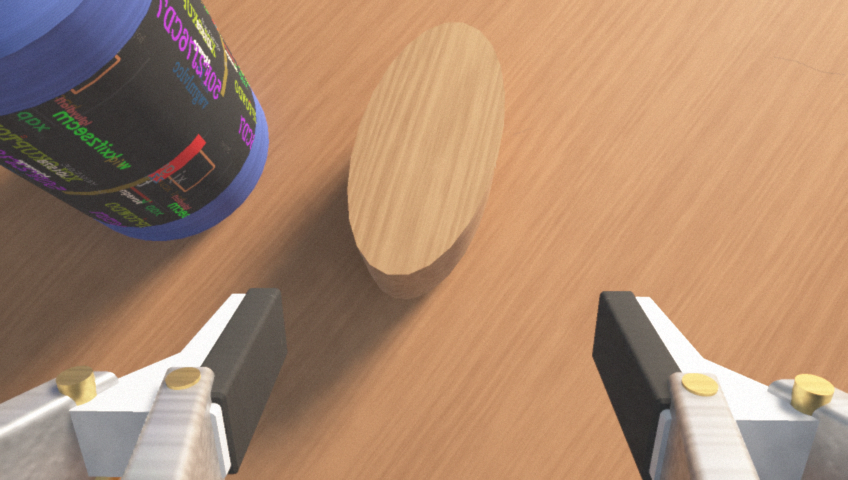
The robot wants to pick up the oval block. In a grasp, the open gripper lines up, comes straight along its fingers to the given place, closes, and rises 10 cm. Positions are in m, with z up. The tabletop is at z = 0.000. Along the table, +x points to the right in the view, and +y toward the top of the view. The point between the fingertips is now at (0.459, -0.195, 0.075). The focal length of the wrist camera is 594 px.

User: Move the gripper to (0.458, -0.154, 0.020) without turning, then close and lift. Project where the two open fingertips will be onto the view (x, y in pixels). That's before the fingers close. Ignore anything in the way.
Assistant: (337, 213) and (532, 214)

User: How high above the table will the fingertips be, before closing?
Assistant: 0.020 m

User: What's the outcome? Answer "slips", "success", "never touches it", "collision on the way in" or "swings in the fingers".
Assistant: success
